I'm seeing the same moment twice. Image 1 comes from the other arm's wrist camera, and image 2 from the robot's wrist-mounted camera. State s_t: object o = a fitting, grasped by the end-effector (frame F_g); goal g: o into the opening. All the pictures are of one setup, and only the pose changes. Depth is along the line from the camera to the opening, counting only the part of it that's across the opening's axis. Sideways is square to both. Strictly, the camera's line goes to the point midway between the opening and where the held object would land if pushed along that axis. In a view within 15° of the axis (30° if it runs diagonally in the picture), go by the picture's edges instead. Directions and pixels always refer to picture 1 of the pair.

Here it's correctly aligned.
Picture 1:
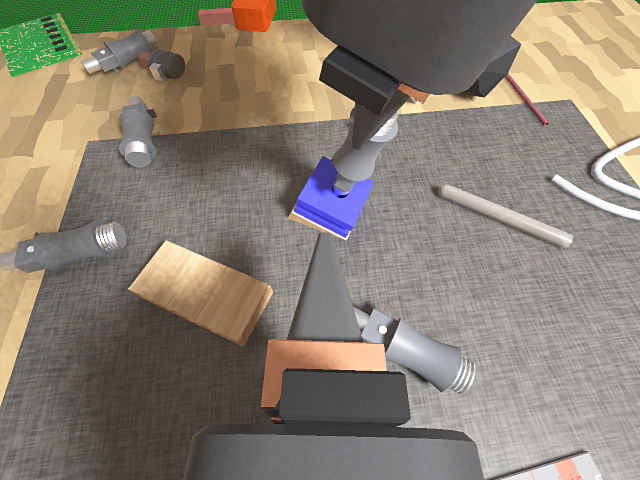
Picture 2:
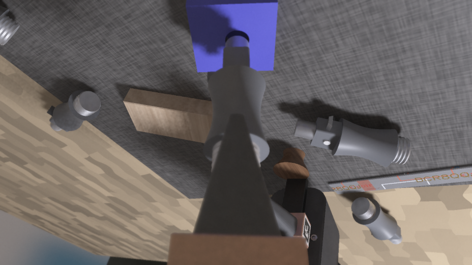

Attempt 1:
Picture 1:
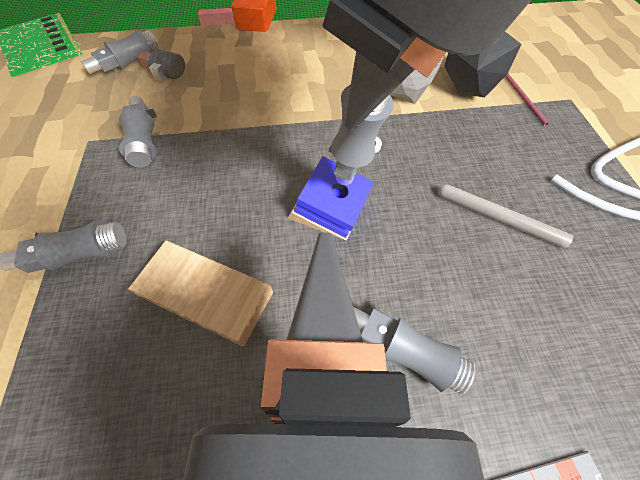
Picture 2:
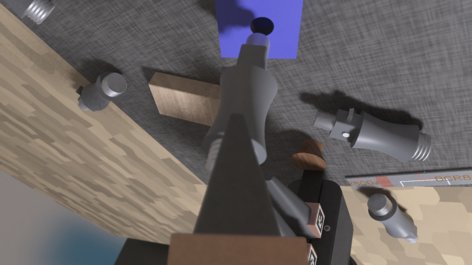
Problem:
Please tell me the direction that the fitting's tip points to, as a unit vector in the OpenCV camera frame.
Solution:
[-0.11, 0.42, 0.90]
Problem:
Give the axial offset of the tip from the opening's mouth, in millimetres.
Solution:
12 mm

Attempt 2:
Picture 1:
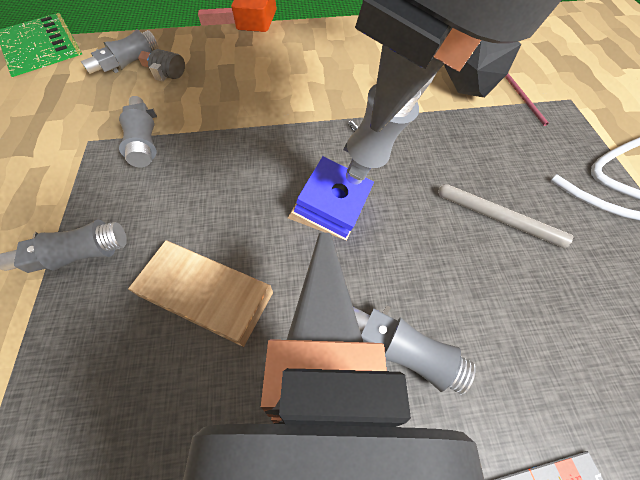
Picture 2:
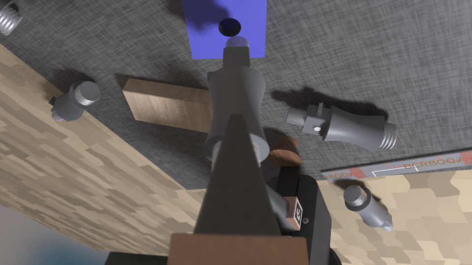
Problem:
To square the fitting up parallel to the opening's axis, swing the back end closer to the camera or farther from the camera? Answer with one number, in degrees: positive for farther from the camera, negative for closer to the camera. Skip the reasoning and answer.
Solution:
0
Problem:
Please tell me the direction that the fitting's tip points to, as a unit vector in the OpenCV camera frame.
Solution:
[-0.21, 0.39, 0.90]
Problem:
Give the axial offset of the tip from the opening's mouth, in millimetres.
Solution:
16 mm

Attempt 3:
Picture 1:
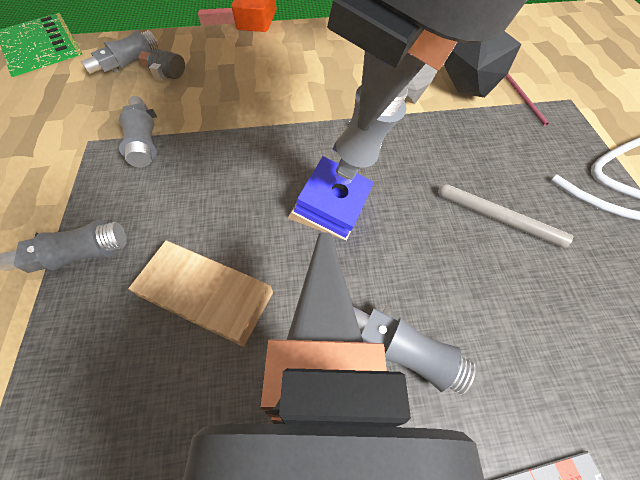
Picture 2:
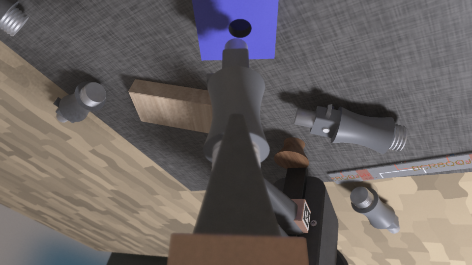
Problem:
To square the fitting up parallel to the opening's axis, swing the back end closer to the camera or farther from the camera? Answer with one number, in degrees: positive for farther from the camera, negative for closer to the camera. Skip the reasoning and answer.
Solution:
-1
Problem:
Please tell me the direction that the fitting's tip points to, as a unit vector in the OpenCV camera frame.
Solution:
[-0.23, 0.41, 0.89]
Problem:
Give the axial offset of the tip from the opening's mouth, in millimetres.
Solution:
14 mm

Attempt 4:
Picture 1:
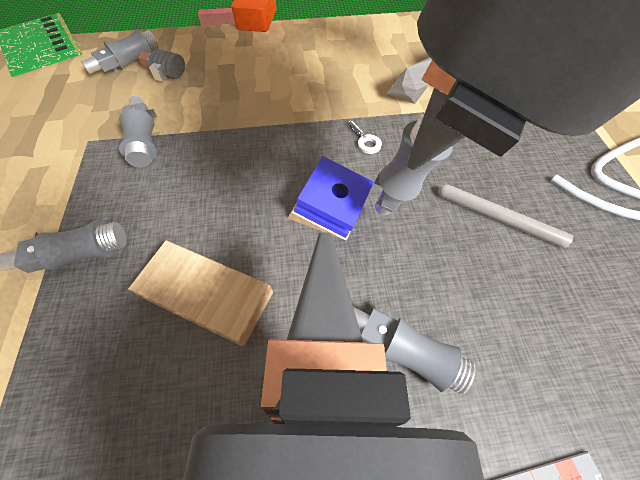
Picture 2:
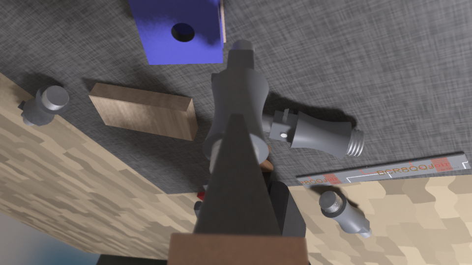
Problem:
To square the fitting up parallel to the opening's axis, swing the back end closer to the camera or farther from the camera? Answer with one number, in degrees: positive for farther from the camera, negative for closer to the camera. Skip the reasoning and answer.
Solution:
-2
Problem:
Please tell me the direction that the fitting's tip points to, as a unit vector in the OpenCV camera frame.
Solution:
[-0.18, 0.45, 0.88]
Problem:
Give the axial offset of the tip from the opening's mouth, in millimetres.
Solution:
9 mm
